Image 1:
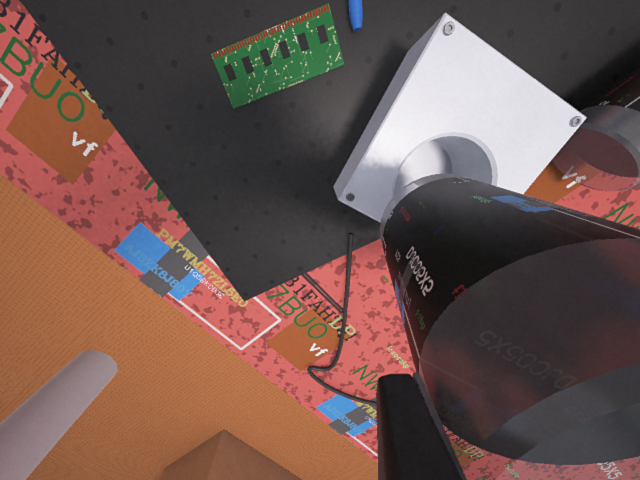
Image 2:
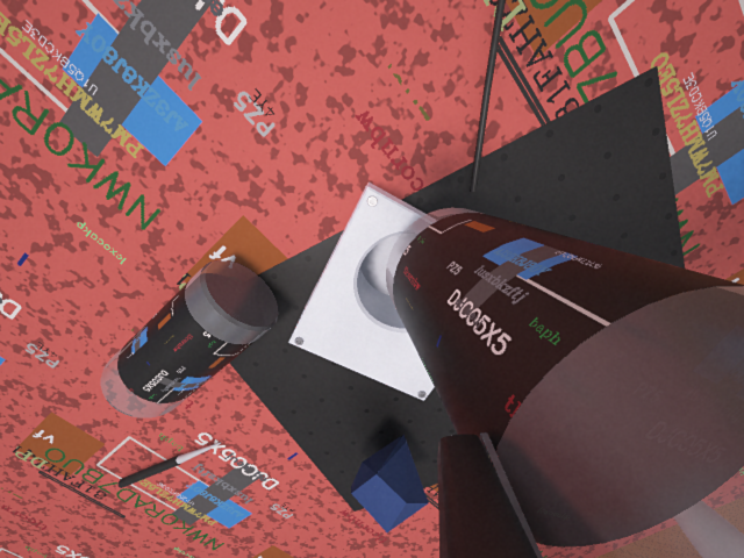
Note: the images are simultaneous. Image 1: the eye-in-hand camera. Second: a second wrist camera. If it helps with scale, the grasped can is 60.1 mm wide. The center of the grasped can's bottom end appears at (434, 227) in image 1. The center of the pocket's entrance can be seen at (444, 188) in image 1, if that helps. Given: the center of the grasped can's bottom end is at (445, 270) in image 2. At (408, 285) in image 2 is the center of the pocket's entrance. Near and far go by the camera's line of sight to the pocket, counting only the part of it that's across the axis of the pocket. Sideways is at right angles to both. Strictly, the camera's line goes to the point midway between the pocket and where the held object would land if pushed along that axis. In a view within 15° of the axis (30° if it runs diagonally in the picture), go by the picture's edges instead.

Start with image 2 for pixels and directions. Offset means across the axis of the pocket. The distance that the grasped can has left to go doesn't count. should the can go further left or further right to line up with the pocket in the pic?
further left
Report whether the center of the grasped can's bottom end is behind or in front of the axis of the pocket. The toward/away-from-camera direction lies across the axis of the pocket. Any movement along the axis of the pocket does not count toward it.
In front
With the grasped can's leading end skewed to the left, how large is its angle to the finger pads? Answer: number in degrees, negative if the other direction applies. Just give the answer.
8.1
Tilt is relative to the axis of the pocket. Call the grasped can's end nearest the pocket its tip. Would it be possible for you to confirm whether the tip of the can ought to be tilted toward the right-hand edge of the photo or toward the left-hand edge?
It ought to be tilted toward the right-hand edge.
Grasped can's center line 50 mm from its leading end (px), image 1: (476, 272)
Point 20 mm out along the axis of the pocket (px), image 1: (462, 194)
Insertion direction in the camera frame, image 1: [0.00, -0.35, 0.94]
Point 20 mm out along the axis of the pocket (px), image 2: (413, 300)
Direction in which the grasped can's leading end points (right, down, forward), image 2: [-0.14, -0.34, 0.93]
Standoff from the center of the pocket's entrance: 23.6 mm
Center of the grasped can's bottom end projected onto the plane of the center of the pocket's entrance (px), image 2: (434, 255)
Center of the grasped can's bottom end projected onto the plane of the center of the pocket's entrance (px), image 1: (417, 216)
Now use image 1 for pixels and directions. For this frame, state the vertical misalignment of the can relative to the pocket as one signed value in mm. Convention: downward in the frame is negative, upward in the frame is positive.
-22.3 mm
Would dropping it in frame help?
No
